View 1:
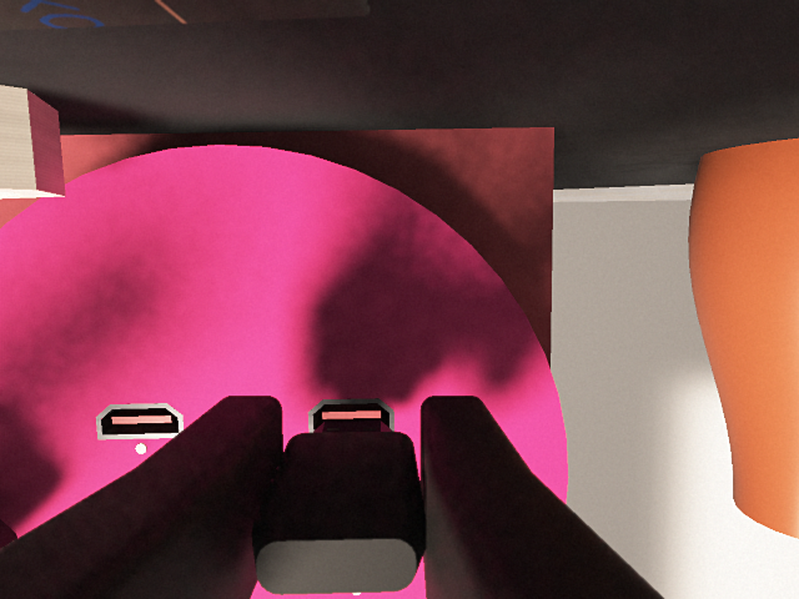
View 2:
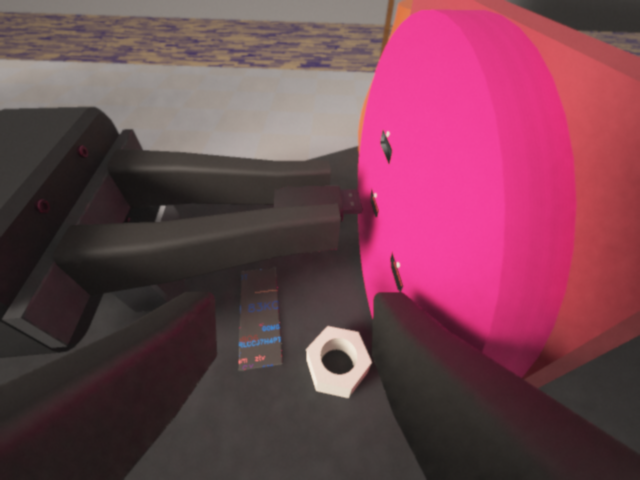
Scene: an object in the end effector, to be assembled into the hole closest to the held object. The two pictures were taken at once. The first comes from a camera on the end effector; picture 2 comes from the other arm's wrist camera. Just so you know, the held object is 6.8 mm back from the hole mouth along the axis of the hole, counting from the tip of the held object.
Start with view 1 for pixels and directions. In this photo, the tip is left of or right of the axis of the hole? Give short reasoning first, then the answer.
Tip at (353, 432), hole at (351, 416)
Gap along the axis ≈ 6.8 mm
Pushed straight in, it lands at (355, 419)
Its miss has a component of 4.7 px right
Scale that way ≈ 5.26 px/mm
Offset = 4.7 / 5.26 = 0.9 mm
So: right

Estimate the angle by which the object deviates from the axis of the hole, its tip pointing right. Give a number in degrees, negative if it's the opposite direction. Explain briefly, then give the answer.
Tip at (353, 432)
30 mm back along its center line: (342, 519)
If it were straight, that would be at (336, 519)
The difference has a component of 5.7 px right
At about 7.98 px/mm, that's 5.7 / 7.98 = 0.7 mm
Its tail end leans asin(0.7 / 30) = 1° that way, so its tip points left
So: -1

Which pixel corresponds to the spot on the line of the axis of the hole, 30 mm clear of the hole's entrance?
(335, 489)

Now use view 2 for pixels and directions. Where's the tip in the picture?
(359, 202)

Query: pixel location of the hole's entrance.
(374, 204)

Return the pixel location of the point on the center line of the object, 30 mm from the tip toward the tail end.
(296, 204)

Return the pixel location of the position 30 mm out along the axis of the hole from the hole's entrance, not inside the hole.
(310, 206)

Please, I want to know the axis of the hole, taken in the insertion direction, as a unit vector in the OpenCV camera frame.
[1.00, -0.05, 0.07]

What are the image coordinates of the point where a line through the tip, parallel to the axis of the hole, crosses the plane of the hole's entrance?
(374, 202)

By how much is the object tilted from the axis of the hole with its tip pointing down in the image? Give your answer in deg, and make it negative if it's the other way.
1
